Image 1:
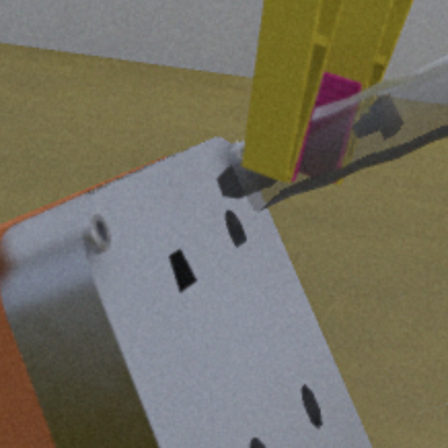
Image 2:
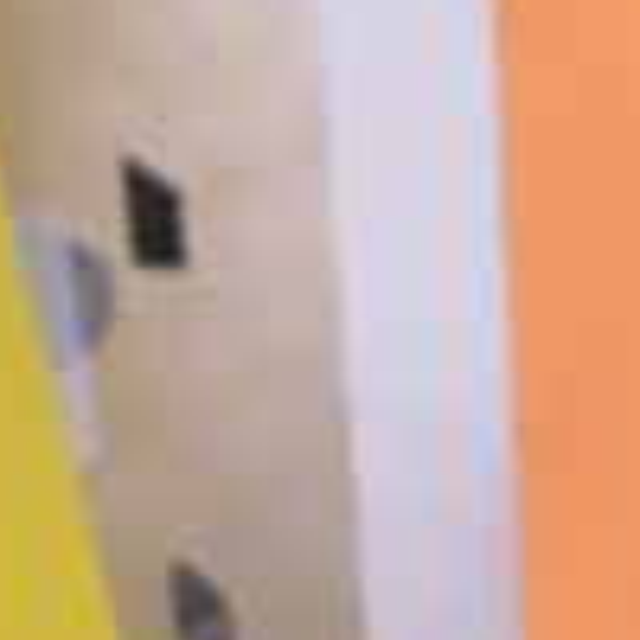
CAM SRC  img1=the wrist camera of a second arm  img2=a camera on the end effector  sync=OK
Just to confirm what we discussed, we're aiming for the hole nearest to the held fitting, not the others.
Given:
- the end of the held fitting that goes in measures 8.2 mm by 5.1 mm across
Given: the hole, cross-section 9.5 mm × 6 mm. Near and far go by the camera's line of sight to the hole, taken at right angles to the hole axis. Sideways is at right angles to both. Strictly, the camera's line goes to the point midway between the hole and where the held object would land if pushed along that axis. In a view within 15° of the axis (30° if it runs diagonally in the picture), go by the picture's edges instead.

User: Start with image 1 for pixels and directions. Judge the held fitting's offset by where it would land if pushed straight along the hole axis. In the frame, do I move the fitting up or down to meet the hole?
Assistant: down
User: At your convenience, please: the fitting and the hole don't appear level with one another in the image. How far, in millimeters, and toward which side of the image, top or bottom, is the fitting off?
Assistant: Toward the top, 10.1 mm
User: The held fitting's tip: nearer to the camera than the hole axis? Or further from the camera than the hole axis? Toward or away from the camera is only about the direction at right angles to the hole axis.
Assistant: Nearer
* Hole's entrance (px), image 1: (181, 269)
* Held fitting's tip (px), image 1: (222, 184)
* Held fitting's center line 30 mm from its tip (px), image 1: (390, 118)
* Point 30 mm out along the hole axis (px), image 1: (342, 209)
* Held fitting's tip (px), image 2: (99, 281)
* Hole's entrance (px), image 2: (154, 220)
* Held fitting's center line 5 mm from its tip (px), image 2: (40, 310)
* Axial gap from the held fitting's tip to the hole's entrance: 14.4 mm
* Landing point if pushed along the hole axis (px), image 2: (258, 201)
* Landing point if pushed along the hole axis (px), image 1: (147, 214)
